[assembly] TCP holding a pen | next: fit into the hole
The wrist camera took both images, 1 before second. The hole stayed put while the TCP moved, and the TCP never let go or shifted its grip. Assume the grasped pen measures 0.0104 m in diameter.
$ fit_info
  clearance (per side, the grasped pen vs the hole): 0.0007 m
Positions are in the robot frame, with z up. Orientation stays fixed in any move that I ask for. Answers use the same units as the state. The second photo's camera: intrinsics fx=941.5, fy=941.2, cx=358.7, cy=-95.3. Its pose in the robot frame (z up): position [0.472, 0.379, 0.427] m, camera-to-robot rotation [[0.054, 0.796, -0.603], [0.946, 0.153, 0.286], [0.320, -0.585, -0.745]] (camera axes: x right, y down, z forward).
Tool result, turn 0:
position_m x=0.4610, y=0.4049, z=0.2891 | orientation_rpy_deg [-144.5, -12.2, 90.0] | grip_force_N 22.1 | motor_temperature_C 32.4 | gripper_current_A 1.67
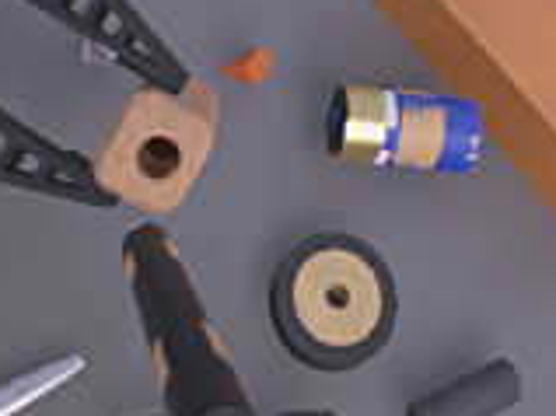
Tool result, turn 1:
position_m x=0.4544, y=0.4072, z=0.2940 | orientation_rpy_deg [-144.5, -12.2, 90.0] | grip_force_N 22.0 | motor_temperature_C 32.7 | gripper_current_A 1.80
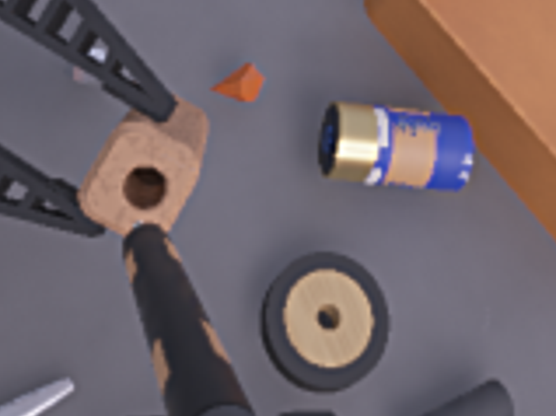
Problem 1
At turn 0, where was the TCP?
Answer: x=0.4610, y=0.4049, z=0.2891
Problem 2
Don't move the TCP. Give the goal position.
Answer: x=0.4544, y=0.4072, z=0.2940
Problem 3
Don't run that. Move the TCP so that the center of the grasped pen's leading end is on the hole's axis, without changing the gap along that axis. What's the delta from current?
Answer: x=-0.0016, y=-0.0013, z=0.0008
